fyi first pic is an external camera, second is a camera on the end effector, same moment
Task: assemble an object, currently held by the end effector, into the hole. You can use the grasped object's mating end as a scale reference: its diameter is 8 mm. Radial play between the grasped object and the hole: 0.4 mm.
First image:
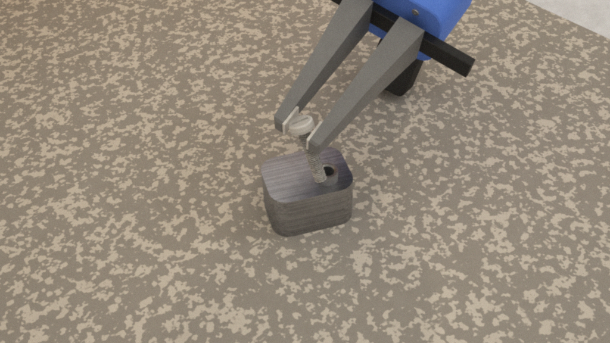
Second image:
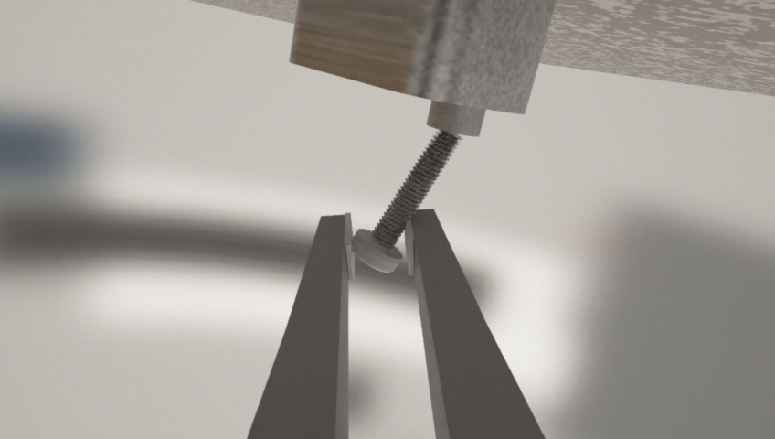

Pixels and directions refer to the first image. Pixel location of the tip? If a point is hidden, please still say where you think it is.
[320, 179]
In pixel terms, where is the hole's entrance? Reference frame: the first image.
[327, 170]
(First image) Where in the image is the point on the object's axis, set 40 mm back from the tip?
[301, 125]
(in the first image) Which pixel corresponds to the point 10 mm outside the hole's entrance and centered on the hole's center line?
[327, 158]
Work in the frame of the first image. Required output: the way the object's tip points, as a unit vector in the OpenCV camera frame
[0.30, 0.81, 0.51]
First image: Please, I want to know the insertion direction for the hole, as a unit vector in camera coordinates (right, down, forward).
[0.03, 0.72, 0.69]
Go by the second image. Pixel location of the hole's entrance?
[452, 130]
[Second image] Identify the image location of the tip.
[451, 131]
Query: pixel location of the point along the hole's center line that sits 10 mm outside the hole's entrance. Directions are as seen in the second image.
[443, 168]
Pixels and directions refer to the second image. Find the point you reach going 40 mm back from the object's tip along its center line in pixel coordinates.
[376, 250]
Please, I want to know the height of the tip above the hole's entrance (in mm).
1.4 mm
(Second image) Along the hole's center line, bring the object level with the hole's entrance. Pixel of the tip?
[452, 126]
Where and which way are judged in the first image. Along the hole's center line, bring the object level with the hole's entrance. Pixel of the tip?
[321, 180]
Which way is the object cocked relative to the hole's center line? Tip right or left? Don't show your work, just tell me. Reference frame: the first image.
right
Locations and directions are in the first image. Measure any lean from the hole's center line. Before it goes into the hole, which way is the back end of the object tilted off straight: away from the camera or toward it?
The back end is tilted 11° away from the camera.
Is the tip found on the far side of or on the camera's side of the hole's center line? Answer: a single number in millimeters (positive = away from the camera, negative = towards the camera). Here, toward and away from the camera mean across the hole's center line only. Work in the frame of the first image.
-9.5
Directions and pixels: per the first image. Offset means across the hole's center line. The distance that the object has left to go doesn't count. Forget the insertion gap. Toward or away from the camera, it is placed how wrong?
Too much toward the camera
